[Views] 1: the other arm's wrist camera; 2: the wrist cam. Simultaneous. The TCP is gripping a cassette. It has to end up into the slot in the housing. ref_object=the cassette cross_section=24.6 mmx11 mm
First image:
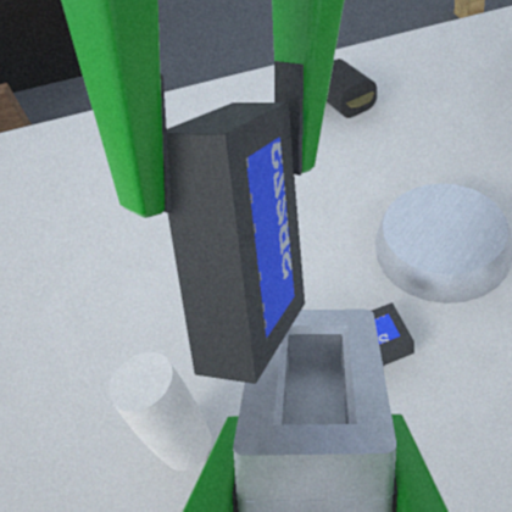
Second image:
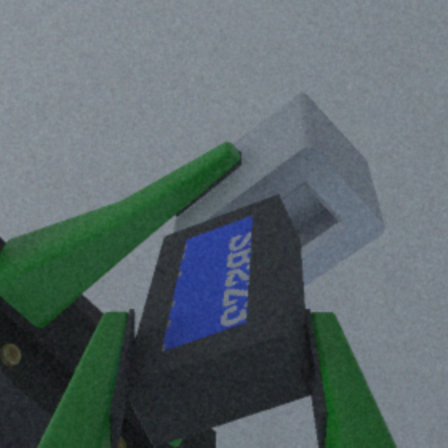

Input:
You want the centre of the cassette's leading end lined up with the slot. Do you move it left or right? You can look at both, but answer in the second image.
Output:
Right
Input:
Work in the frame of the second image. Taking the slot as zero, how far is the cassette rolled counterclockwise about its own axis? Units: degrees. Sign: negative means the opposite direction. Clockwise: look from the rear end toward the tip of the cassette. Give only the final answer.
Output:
-17
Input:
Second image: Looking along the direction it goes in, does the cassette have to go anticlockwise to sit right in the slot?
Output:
Yes
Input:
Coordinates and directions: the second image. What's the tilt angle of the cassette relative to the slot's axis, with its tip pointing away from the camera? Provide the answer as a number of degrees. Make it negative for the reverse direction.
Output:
5
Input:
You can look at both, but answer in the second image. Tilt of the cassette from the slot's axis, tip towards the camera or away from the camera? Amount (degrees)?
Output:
5° away
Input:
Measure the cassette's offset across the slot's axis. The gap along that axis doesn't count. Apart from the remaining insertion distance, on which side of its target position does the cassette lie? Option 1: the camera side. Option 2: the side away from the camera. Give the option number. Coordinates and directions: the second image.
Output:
1
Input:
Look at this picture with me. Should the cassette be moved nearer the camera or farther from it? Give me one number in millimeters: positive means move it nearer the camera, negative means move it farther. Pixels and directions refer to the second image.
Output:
-7 mm
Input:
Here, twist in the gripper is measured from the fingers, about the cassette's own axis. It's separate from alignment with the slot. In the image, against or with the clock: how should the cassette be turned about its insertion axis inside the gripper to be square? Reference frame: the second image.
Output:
with the clock
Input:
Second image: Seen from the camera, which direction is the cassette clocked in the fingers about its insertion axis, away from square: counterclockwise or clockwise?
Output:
counterclockwise
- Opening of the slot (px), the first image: (315,368)
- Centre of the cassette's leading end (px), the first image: (255,336)
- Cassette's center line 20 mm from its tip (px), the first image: (243,235)
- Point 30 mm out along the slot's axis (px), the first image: (315,228)
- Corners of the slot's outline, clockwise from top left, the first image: (288,329), (342,328), (349,418), (281,419)
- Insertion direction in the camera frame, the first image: [-0.01, 0.93, 0.36]
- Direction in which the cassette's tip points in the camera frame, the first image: [0.06, 0.95, 0.32]
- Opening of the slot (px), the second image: (275,239)
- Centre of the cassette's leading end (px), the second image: (232,238)
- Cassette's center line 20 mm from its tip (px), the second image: (225,301)
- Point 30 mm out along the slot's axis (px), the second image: (277,346)
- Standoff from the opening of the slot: 9 mm
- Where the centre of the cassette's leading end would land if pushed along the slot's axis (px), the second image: (234,211)
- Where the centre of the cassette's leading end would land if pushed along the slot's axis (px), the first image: (257,377)
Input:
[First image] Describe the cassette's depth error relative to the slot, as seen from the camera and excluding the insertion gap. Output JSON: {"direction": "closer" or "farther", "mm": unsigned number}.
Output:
{"direction": "closer", "mm": 1}
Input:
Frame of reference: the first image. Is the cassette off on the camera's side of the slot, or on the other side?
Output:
the camera's side
